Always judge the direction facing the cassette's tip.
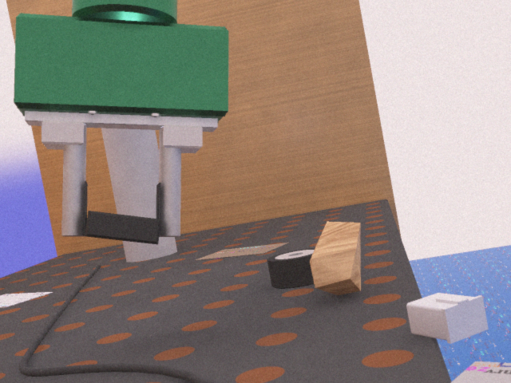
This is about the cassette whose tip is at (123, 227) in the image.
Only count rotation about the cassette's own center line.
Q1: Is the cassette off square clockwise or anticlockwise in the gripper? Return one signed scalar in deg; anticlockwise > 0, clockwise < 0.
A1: -6
